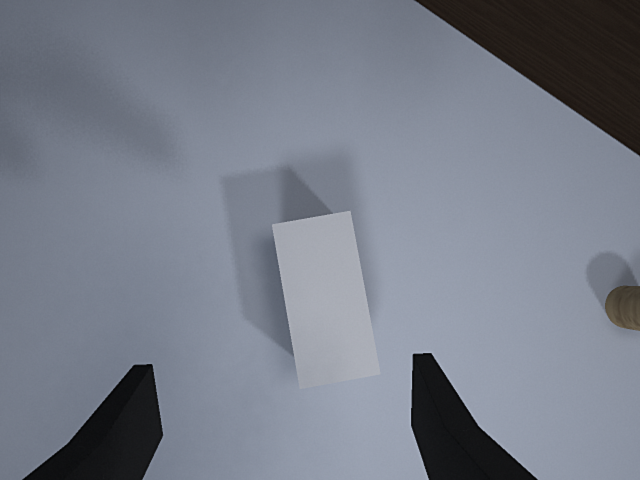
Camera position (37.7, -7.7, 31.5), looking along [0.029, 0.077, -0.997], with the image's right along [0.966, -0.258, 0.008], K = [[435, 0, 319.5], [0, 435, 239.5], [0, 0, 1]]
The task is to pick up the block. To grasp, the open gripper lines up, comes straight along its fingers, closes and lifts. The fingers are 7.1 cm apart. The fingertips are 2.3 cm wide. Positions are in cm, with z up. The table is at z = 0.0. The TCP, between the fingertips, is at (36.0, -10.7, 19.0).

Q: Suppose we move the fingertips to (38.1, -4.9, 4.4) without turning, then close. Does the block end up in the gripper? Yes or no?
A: Yes

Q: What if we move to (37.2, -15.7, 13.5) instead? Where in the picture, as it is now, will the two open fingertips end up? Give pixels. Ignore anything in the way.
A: (265, 479) and (444, 472)

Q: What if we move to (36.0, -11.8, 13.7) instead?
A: (212, 388) and (390, 381)

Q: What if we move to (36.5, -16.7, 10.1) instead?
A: (265, 470) and (415, 464)

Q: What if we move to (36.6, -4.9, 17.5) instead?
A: (148, 204) and (368, 196)

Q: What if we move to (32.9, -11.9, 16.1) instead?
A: (107, 436) and (315, 428)

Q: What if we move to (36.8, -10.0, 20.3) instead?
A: (163, 380) and (445, 369)
